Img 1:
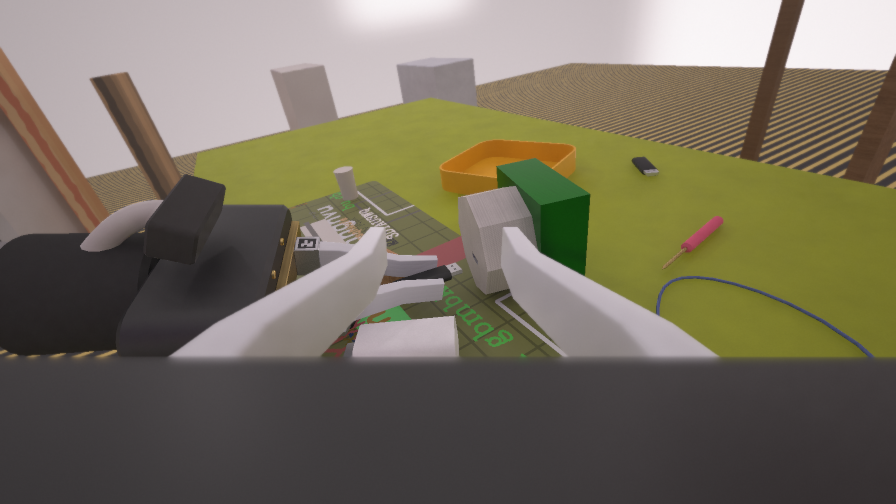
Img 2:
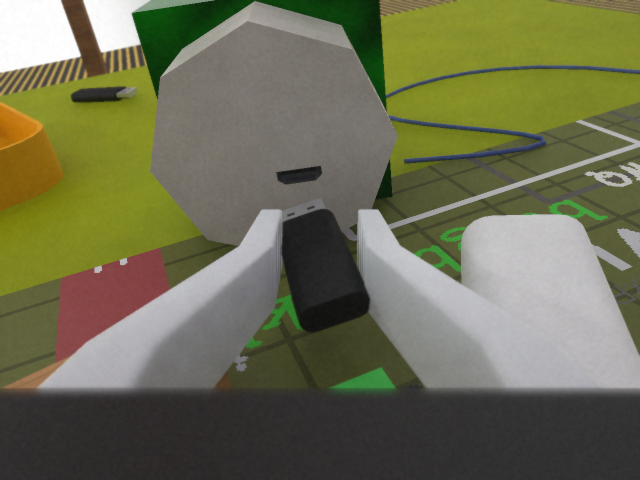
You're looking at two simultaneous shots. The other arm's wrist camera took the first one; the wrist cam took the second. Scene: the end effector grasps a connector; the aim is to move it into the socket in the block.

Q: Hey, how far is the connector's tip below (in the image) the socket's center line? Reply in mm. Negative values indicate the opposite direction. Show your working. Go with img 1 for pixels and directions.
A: Tip at (459, 268), socket at (475, 258)
Gap along the axis ≈ 12.8 mm
Pushed straight in, it lands at (475, 264)
Its miss has a component of 5.7 px down in the image
Scale that way ≈ 1.34 px/mm
Offset = 5.7 / 1.34 = 4.3 mm
=> 4.3
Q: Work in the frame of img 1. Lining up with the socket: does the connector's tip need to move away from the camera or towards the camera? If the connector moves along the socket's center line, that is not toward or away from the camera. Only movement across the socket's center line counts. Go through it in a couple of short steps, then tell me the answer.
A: Img 1: tip at (459, 268), socket at (475, 258)
Img 2: tip at (300, 210), socket at (299, 175)
Let g be the gap along the axis, d the offset away from img 1's camera, and s the offset downward in img 1
s ≈ 4.3 mm
In img 1 it looks 13.2 mm out along the axis: 0.98 g + 0.19 d = 13.2
In img 2 it looks -0.1 mm across the axis (right is positive): -0.76 d + 0.65 s = -0.1
Solving: g = 12.7 mm, d = 3.8 mm
=> towards
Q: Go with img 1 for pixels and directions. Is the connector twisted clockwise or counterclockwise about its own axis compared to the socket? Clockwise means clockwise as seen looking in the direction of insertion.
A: counterclockwise
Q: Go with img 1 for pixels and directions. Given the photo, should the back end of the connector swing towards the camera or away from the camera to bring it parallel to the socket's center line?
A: away
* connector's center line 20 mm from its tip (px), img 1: (434, 276)
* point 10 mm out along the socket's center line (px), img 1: (462, 261)
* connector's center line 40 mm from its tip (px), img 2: (326, 287)
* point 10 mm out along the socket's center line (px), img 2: (300, 189)
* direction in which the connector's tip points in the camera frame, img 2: [-0.18, -0.50, 0.84]
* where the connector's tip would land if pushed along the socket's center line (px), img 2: (300, 191)
